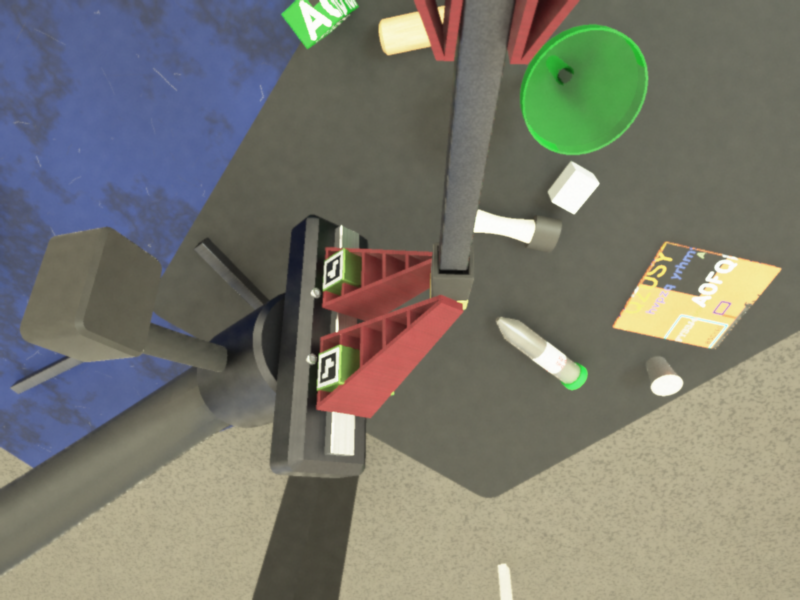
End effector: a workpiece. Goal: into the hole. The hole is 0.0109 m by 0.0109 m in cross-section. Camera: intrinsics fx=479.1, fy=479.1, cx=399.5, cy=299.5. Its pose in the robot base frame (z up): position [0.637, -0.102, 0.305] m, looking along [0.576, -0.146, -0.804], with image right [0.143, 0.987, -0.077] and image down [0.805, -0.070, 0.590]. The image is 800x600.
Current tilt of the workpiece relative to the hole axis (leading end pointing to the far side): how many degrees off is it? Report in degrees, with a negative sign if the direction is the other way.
-7.3
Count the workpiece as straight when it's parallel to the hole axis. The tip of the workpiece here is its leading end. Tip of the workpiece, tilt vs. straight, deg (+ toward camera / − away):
7.3°
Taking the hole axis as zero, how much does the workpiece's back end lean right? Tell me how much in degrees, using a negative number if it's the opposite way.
-1.3
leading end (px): (452, 257)
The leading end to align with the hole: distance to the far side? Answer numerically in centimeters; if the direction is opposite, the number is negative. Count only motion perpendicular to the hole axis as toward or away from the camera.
0.00
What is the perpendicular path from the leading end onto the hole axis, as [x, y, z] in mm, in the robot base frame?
[0.1, 0.4, 0.0]
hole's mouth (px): (453, 260)
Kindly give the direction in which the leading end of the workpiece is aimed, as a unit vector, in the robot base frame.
[0.90, -0.14, -0.41]
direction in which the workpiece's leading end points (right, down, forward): [0.02, 0.50, 0.87]
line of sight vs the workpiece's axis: 35.0°
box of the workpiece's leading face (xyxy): [438, 246, 467, 269]
